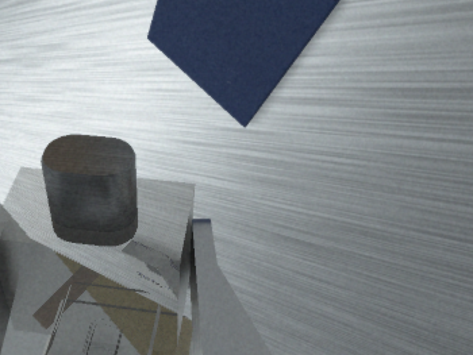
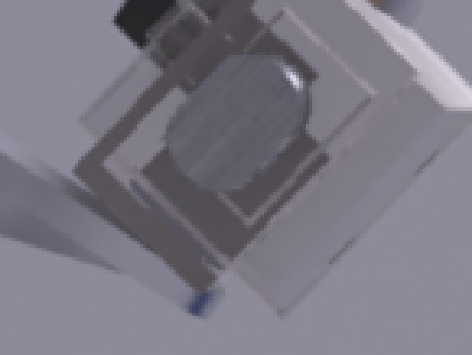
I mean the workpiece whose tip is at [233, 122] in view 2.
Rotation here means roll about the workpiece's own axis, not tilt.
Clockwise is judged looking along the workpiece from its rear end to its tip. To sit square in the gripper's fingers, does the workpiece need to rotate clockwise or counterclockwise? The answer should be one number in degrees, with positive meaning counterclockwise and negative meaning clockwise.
-9

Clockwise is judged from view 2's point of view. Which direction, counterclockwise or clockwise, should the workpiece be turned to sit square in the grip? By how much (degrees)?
9° counterclockwise

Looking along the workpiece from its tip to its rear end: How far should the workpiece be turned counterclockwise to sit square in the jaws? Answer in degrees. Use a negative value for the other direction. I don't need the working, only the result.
+9

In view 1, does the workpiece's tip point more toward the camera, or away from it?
toward

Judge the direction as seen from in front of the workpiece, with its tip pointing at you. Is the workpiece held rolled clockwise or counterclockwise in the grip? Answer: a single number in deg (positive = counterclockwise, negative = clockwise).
-9
